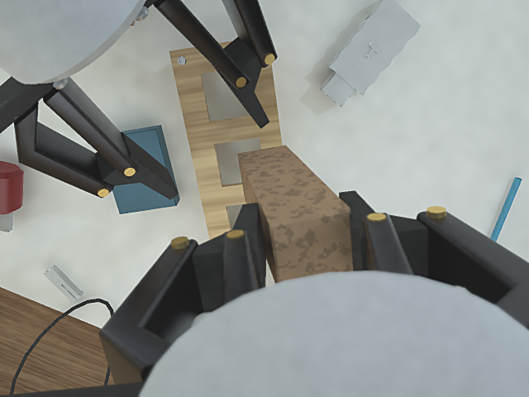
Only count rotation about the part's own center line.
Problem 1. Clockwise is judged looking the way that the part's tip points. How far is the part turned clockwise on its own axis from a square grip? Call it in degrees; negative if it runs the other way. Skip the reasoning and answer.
0
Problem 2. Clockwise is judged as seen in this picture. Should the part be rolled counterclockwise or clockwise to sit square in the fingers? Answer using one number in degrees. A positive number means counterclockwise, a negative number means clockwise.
0
